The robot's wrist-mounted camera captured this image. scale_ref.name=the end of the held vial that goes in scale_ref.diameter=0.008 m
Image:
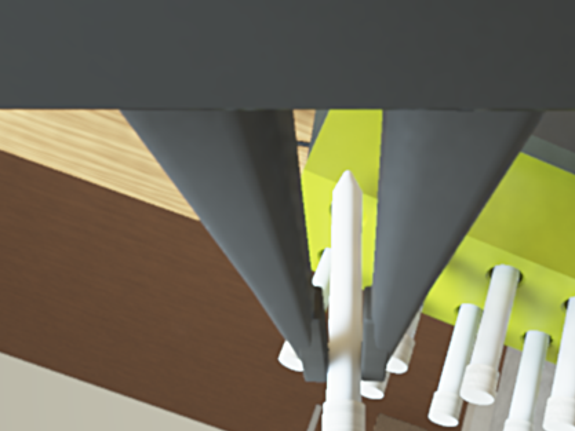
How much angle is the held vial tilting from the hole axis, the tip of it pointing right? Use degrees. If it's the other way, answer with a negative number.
-17
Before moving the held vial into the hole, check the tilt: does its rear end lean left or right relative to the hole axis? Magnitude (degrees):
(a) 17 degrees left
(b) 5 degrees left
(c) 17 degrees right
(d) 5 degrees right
c
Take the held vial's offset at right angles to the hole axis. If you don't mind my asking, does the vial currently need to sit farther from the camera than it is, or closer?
farther
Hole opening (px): (347, 214)
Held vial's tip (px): (348, 173)
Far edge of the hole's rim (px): (343, 224)
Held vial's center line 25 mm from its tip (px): (347, 249)
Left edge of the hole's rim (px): (332, 207)
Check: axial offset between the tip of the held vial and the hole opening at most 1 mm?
Yes
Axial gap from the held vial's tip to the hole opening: 0.4 mm
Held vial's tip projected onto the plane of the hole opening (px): (348, 172)
